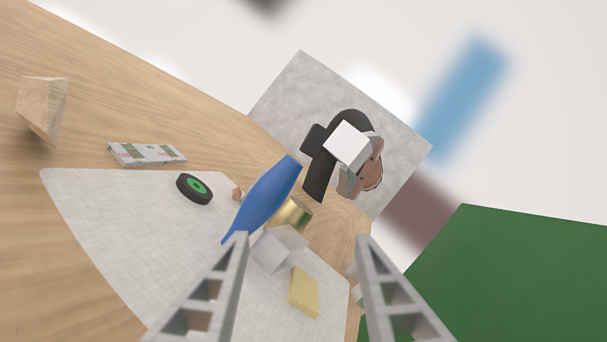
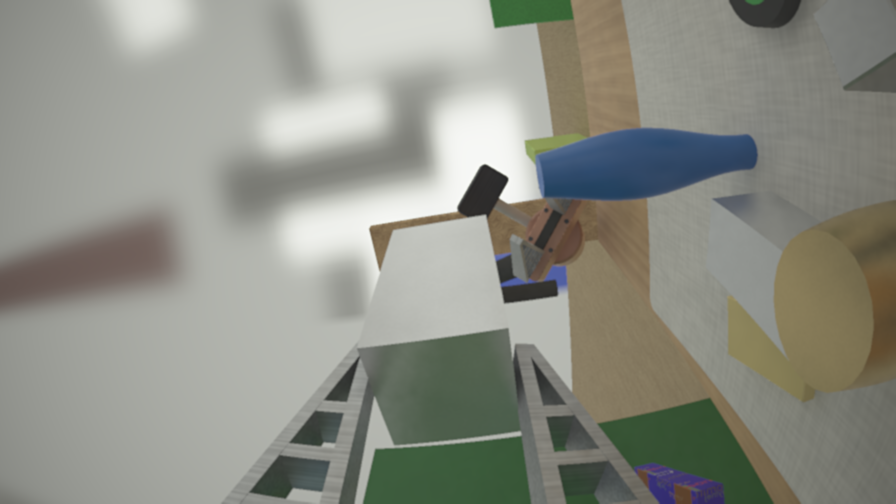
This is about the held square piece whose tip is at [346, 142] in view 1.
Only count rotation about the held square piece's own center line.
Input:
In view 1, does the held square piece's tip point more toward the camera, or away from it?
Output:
Toward

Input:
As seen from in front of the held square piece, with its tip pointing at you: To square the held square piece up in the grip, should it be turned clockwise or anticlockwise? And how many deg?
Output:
Anticlockwise, 11 degrees

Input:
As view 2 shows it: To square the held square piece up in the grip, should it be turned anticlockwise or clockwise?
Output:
Clockwise

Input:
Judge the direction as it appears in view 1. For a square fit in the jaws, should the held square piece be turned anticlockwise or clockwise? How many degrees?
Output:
Anticlockwise, 11 degrees
